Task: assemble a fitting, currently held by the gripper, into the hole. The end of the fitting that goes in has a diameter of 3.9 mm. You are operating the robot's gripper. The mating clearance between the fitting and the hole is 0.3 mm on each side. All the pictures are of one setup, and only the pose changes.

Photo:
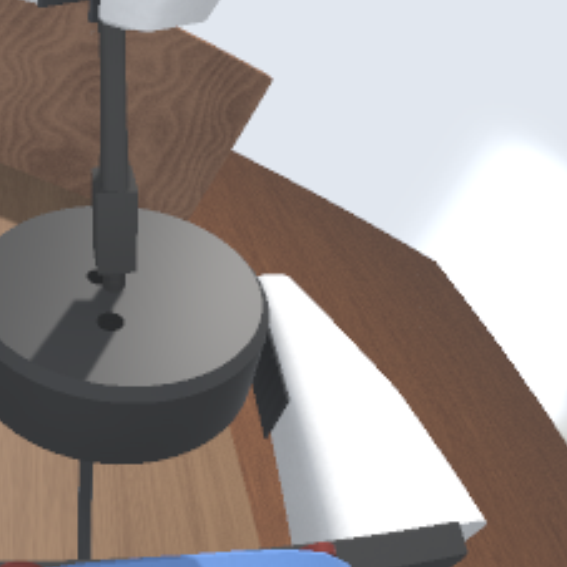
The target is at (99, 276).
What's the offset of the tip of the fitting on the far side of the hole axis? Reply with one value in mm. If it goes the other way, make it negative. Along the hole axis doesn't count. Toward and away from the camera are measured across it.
-2
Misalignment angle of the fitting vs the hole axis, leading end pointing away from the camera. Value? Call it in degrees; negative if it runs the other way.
4
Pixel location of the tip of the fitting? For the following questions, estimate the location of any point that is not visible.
(113, 284)
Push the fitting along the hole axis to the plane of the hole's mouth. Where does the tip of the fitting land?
(113, 286)
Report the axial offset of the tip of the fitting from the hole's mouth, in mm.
0 mm

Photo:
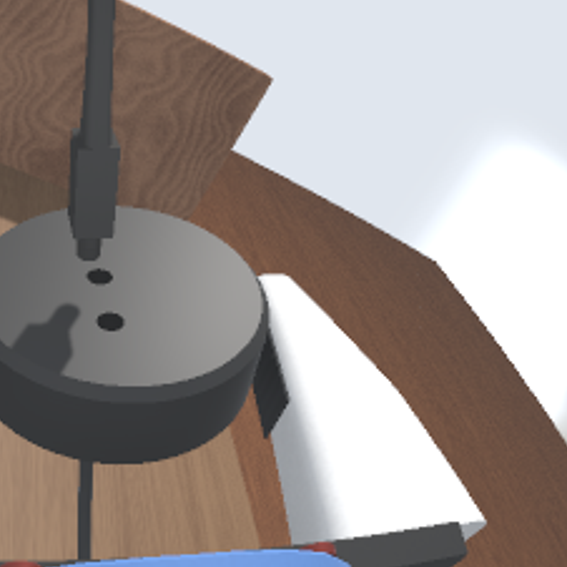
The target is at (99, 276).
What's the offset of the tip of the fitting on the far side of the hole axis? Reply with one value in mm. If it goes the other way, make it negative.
-2
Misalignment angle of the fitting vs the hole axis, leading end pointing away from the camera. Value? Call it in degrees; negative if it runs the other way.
0
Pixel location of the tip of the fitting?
(88, 254)
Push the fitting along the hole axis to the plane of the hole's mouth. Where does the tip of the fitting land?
(86, 284)
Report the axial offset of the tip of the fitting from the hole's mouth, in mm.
6 mm

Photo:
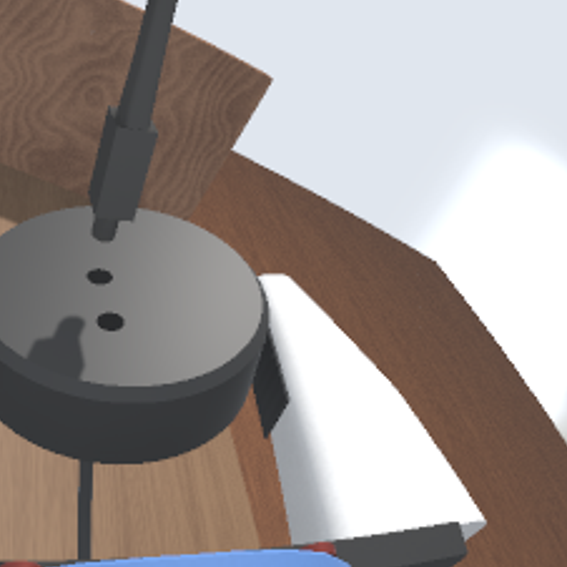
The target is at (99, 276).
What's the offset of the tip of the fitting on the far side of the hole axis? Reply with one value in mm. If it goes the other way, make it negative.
-1
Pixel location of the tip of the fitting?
(102, 235)
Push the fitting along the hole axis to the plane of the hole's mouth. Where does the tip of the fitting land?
(98, 281)
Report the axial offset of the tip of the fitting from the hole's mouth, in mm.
9 mm

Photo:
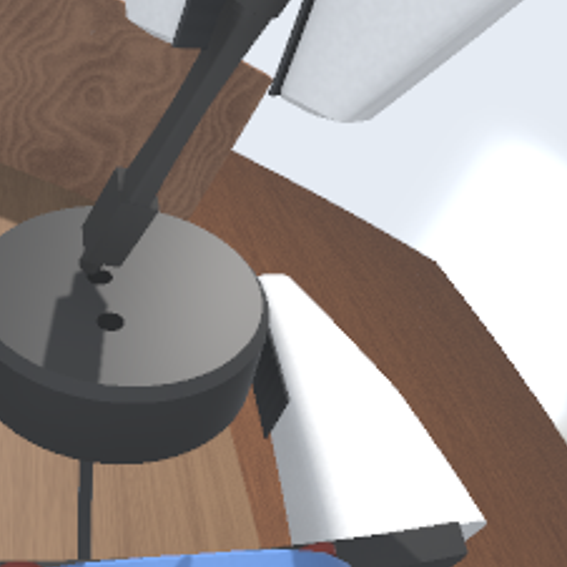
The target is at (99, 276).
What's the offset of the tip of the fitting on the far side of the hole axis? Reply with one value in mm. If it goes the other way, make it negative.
2
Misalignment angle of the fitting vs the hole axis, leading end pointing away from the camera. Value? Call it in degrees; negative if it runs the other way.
17
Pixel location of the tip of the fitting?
(88, 265)
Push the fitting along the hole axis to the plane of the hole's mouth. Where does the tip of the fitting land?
(88, 269)
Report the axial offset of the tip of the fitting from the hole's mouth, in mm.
1 mm

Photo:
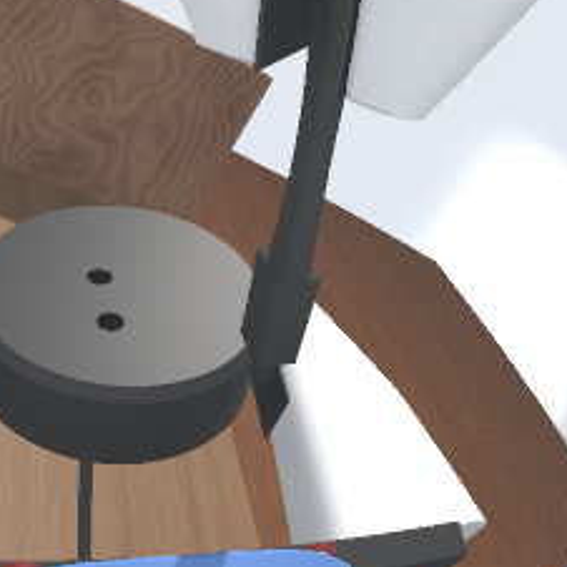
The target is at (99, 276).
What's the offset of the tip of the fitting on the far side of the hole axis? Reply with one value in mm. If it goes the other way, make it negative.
-17
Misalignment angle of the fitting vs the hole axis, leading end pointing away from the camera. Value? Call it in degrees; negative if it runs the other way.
3
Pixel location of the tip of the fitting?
(260, 373)
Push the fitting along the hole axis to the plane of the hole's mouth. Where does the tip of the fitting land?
(259, 375)
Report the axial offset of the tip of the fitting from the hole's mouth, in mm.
1 mm

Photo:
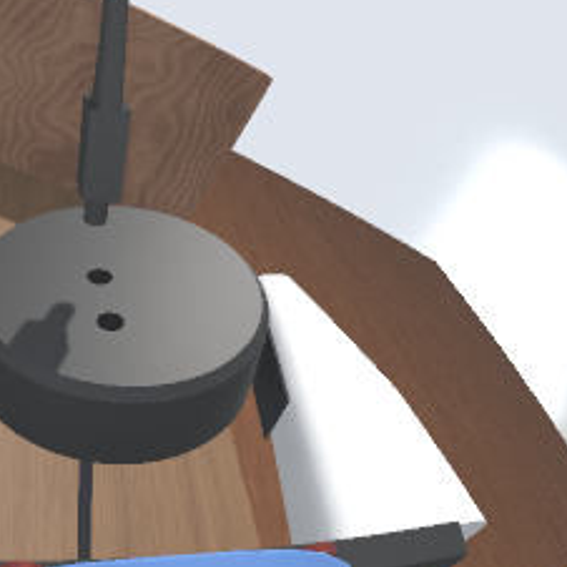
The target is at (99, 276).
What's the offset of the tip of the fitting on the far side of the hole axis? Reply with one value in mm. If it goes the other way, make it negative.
2
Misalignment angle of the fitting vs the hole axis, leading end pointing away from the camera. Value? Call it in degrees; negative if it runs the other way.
-3
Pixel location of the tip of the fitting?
(94, 220)
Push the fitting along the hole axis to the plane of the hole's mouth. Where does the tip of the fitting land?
(91, 267)
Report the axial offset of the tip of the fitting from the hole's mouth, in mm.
10 mm

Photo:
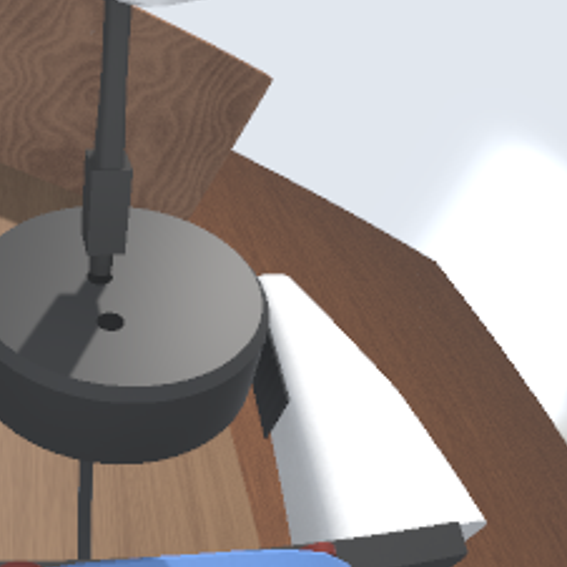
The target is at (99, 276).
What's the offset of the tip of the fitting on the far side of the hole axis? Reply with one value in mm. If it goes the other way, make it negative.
0
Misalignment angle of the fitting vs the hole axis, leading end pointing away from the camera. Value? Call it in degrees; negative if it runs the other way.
0
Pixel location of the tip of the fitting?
(100, 269)
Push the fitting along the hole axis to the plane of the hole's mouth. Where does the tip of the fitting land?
(99, 276)
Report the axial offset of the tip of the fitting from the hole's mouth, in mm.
2 mm

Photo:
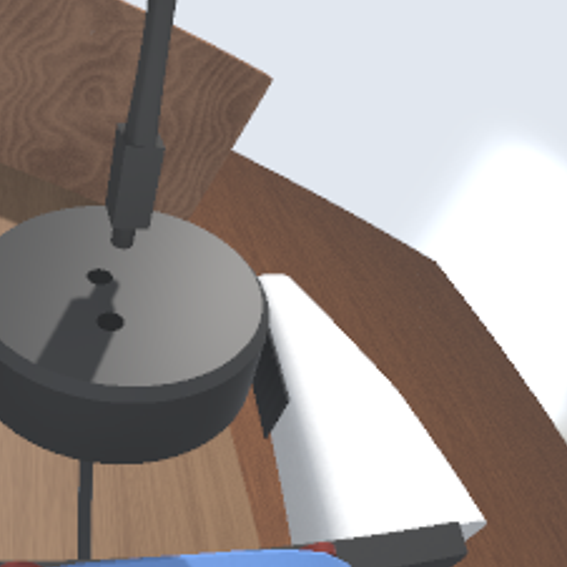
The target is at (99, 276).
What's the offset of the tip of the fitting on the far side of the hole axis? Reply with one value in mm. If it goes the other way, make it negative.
4
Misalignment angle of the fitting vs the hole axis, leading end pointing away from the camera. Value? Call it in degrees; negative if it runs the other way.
3
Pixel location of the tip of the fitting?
(121, 242)
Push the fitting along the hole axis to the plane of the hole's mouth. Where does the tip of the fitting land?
(119, 265)
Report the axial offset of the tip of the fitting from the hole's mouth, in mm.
5 mm
